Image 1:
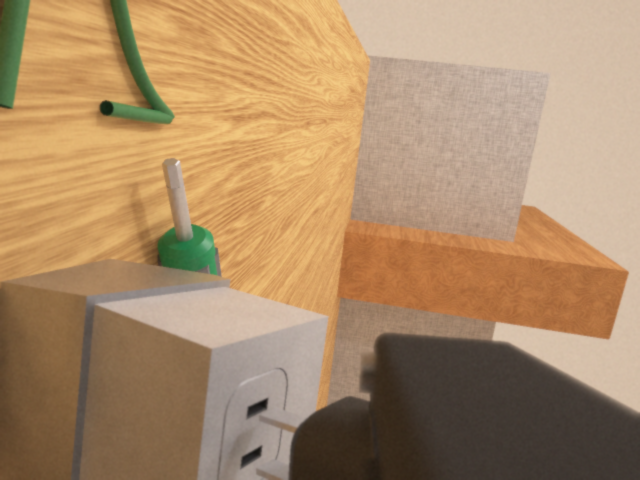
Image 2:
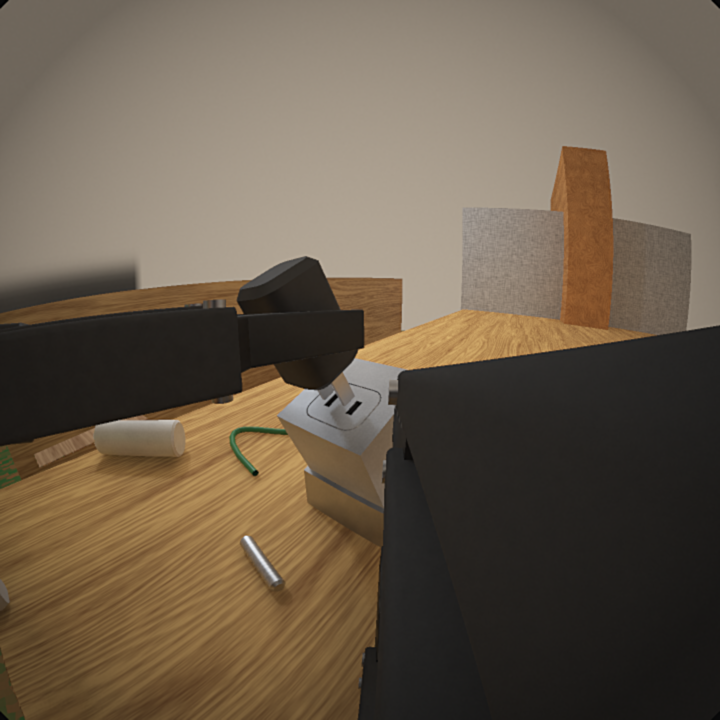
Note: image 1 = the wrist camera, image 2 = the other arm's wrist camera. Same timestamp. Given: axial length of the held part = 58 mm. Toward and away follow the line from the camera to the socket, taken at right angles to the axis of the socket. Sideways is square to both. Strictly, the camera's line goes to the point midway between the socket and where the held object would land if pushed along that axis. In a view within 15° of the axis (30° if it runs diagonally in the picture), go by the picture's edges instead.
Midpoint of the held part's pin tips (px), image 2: (338, 398)
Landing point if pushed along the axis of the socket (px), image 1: (252, 433)
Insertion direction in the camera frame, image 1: [-0.84, -0.16, 0.52]
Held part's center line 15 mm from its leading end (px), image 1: (316, 458)
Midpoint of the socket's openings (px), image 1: (254, 432)
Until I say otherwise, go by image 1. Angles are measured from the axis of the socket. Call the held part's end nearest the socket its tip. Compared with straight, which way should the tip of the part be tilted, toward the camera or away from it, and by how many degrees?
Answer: Toward the camera, 5°
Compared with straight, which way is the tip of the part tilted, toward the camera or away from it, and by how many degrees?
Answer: Away from the camera, 5°
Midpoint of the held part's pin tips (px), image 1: (265, 439)
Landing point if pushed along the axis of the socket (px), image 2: (341, 405)
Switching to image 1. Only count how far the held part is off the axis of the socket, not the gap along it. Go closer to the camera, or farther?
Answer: Farther.
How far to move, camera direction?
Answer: 0.7 mm away from the camera.
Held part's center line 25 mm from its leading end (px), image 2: (312, 349)
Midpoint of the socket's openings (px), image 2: (342, 403)
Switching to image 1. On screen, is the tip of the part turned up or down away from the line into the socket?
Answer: down
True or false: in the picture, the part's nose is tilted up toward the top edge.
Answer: False
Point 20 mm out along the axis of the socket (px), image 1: (322, 464)
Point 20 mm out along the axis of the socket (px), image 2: (327, 366)
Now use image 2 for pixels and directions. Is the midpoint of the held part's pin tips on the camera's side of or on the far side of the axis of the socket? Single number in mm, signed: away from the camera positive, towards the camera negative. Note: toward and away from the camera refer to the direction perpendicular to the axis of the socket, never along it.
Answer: -0.5
